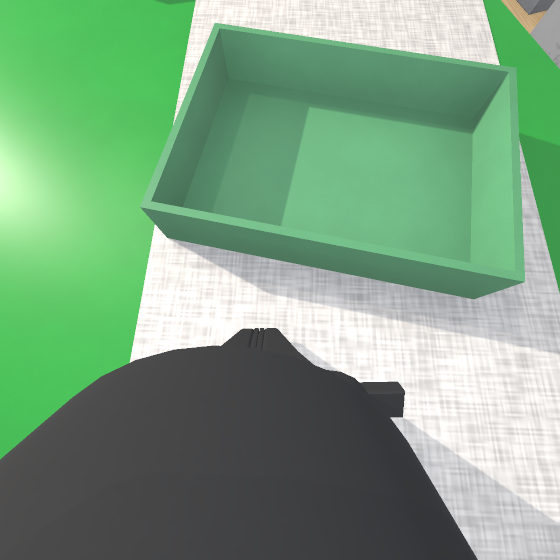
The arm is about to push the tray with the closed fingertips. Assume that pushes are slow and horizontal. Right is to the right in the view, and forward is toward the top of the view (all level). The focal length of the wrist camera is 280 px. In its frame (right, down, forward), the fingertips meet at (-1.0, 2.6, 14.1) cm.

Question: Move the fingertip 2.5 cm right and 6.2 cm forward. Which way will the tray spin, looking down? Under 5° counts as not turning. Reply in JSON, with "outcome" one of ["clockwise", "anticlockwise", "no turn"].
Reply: {"outcome": "no turn"}
